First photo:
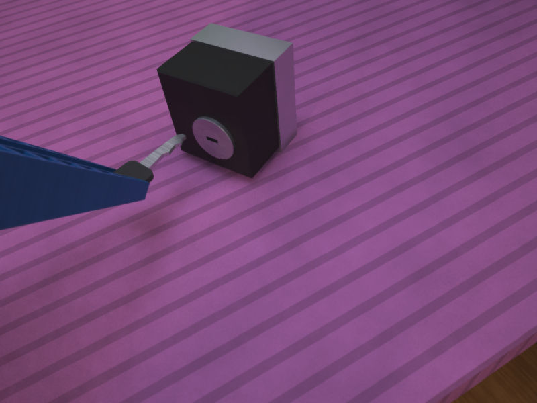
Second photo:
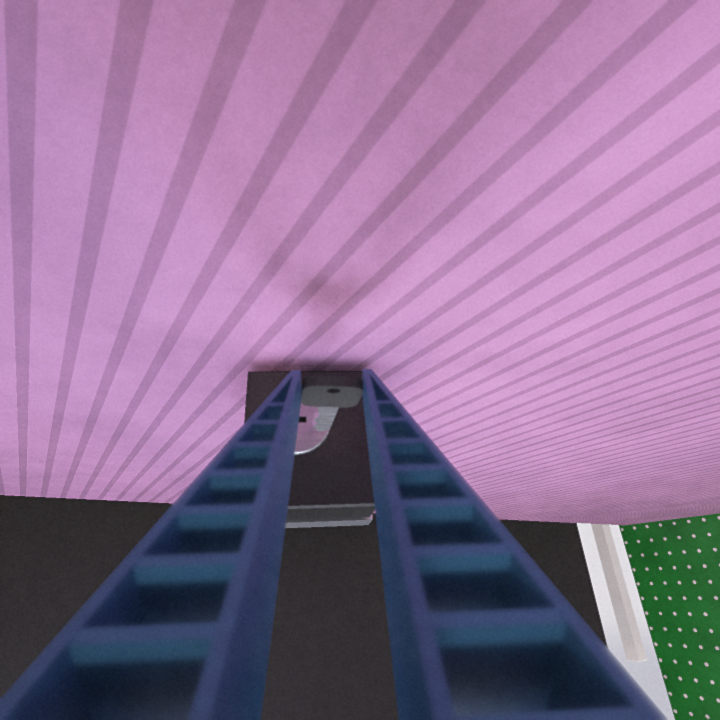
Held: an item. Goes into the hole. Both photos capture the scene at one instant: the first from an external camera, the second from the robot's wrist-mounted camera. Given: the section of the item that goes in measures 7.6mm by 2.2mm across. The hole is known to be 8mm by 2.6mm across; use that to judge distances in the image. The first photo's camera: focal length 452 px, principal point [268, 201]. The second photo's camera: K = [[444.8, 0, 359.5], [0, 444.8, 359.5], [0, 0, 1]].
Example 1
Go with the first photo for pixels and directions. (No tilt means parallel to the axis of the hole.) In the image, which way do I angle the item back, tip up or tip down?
Tip up

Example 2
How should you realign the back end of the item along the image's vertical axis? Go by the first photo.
Tilt it down

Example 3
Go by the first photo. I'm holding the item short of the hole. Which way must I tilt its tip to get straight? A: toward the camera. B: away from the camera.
B

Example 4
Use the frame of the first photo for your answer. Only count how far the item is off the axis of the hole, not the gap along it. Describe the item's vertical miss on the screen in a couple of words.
Too far up

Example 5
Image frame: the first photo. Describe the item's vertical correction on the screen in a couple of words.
Move it down
